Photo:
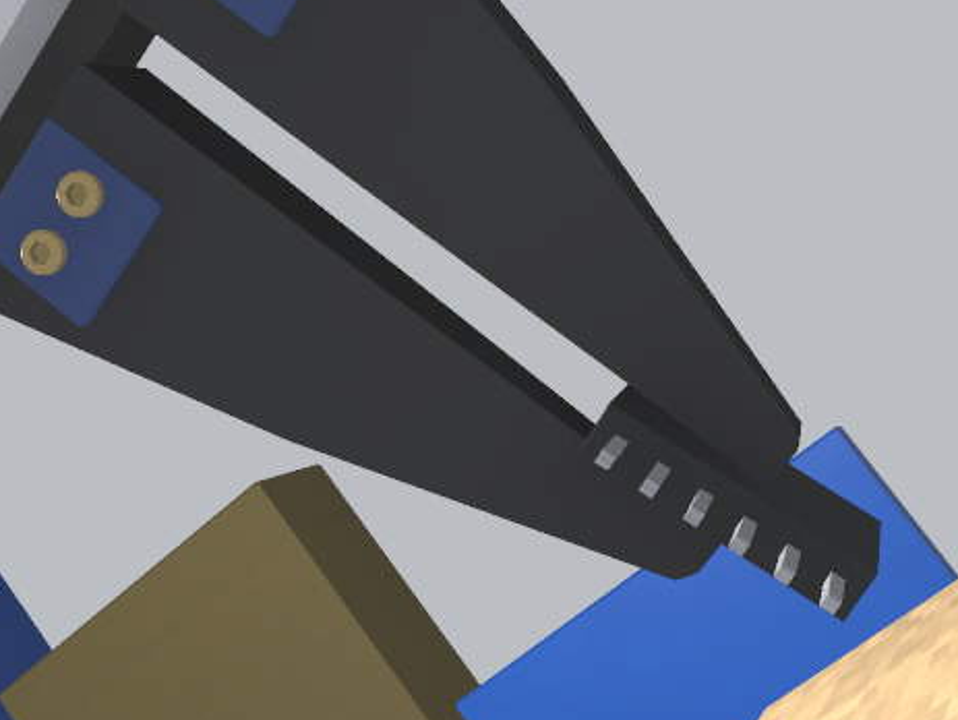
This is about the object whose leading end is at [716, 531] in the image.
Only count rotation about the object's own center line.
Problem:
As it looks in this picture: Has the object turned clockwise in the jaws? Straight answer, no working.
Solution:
No

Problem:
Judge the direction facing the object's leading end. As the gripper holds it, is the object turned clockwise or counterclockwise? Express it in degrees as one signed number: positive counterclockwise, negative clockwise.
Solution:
5

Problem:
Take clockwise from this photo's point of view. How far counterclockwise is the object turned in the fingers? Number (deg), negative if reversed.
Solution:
5

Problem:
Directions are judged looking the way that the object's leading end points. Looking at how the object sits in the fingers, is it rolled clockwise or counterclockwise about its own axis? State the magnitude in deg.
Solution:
Clockwise, 5 degrees
